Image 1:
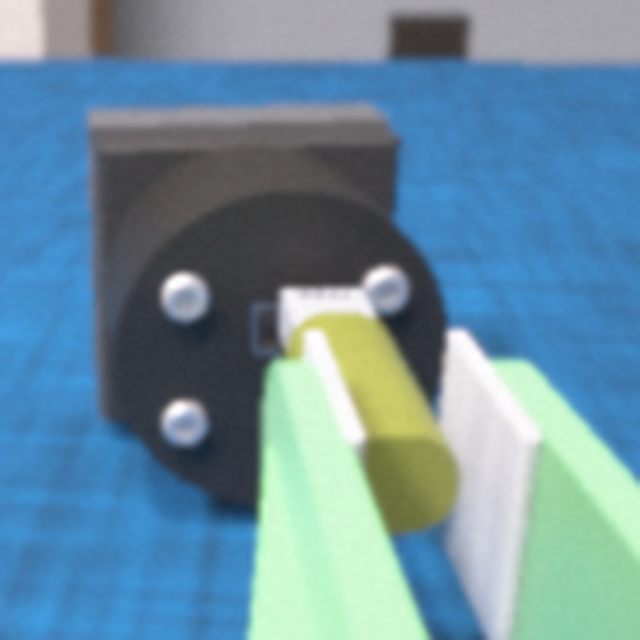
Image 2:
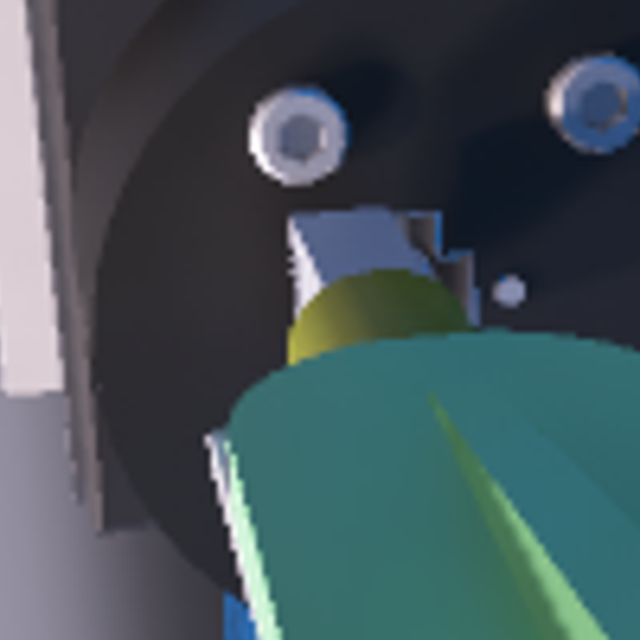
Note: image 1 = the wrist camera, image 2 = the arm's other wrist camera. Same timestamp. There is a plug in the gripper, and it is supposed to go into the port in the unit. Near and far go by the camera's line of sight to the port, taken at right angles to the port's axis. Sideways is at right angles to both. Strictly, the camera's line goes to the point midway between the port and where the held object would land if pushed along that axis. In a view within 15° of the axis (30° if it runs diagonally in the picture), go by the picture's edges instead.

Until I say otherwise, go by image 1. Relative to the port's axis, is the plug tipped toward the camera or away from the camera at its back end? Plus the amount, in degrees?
toward, 2.2°

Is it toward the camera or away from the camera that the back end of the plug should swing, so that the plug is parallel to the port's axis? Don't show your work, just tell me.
away

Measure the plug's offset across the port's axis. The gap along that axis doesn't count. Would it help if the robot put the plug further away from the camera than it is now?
Yes

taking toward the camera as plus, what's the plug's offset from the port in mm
+2.0 mm

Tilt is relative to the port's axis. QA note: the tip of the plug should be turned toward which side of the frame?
Left
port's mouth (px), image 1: x=297, y=326
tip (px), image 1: x=320, y=311
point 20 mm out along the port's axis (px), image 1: x=327, y=380
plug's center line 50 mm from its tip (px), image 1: x=391, y=476
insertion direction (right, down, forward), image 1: [-0.07, -0.35, 0.93]
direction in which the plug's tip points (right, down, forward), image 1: [0.00, -0.35, 0.94]
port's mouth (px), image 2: x=388, y=302
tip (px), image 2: x=340, y=289
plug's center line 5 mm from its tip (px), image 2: x=352, y=314
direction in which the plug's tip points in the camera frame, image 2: [0.00, -0.35, 0.94]
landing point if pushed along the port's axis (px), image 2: x=332, y=274
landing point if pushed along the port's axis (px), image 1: x=314, y=302

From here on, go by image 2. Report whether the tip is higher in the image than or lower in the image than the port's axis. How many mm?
higher, 2.1 mm
